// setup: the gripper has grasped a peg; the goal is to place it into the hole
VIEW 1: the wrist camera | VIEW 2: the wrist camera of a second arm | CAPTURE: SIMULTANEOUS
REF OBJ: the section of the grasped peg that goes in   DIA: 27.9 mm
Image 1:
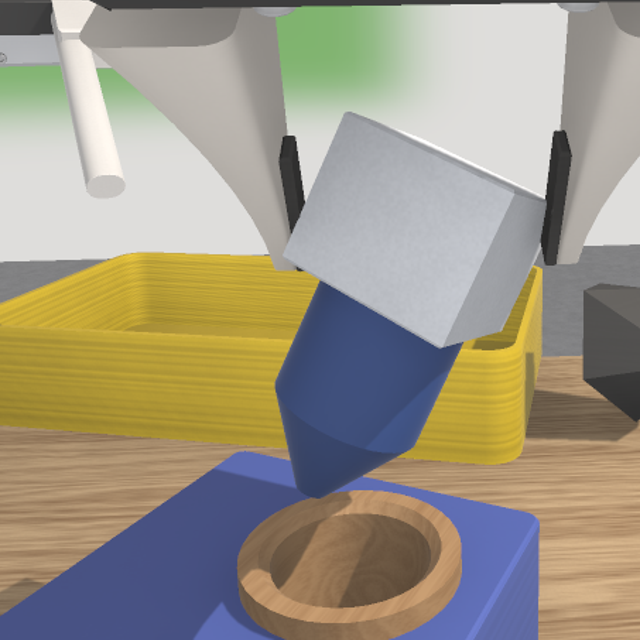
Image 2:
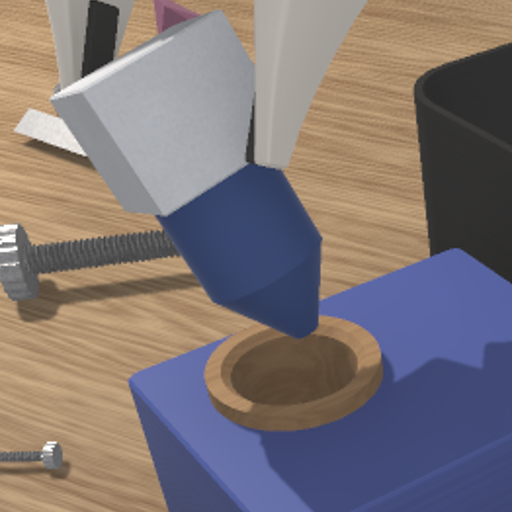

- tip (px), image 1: (310, 488)
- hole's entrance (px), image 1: (350, 547)
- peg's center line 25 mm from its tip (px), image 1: (365, 369)
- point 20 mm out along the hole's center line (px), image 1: (346, 448)
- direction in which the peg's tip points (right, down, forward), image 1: [-0.42, 0.90, 0.13]
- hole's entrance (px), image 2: (293, 362)
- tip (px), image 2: (306, 331)
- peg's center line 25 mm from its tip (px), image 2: (245, 235)
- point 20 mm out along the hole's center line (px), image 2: (278, 288)
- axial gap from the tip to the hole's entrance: 11.4 mm
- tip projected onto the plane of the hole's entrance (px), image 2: (314, 373)
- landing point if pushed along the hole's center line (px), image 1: (313, 544)
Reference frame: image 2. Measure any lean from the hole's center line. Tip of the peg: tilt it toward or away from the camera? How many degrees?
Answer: Away, 15°
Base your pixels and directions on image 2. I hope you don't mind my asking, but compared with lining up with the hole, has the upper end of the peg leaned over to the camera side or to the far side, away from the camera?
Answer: Far side
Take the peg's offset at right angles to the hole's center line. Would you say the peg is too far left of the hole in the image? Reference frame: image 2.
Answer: No
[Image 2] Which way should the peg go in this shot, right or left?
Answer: It should go left.
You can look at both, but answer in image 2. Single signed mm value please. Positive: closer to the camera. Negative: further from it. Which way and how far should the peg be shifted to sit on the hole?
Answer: -5.8
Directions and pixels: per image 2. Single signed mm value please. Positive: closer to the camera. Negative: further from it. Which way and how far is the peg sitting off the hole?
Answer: 5.8
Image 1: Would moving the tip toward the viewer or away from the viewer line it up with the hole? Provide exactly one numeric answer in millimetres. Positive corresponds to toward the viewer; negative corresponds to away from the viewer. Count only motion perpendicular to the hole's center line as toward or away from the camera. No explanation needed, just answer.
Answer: +2.4
